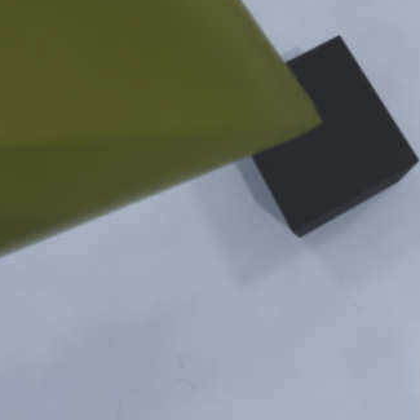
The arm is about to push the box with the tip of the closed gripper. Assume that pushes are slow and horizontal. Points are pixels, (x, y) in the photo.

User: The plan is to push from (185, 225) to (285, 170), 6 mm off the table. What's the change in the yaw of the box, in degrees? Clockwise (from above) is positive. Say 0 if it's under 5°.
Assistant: 0
